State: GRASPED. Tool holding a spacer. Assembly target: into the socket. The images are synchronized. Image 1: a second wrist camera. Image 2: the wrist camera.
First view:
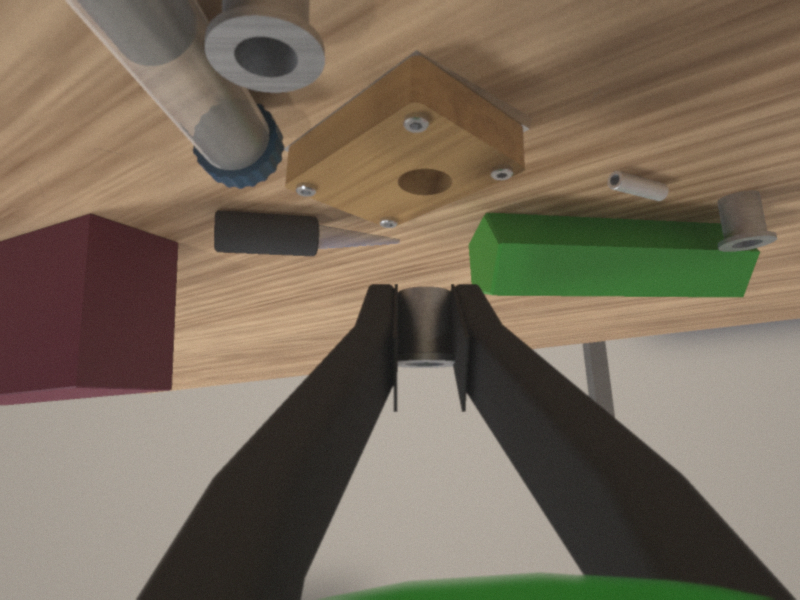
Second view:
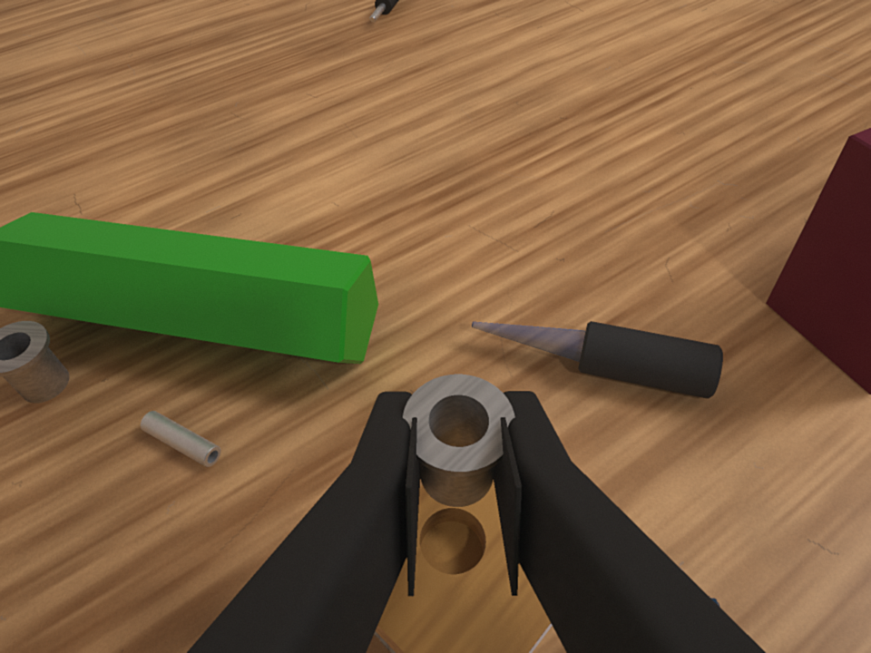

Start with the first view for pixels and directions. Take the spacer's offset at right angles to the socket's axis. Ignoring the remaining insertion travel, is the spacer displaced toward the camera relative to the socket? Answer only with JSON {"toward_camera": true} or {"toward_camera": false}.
{"toward_camera": false}
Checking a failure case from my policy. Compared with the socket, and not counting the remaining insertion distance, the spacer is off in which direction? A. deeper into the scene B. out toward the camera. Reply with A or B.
A
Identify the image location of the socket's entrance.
(424, 182)
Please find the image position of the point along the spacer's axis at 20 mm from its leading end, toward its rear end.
(425, 360)
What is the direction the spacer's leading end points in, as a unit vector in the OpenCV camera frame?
[0.00, -0.98, 0.22]
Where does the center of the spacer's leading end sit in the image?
(424, 292)
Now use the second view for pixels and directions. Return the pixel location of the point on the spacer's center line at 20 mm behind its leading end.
(458, 423)
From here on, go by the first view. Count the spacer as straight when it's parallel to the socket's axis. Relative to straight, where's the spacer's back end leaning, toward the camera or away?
It's leaning away from the camera.
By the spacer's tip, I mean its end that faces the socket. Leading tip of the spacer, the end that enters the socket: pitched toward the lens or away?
Toward the lens
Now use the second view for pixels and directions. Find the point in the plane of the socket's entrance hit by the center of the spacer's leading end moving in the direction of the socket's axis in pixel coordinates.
(451, 527)
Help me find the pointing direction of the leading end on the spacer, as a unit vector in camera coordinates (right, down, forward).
[0.00, 0.64, 0.77]
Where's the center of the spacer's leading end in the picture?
(456, 472)
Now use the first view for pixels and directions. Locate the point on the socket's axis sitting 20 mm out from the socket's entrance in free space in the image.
(424, 243)
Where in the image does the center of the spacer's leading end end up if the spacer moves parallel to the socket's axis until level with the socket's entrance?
(425, 187)
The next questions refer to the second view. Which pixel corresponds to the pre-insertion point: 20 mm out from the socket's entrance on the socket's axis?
(456, 511)
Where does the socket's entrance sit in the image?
(452, 540)
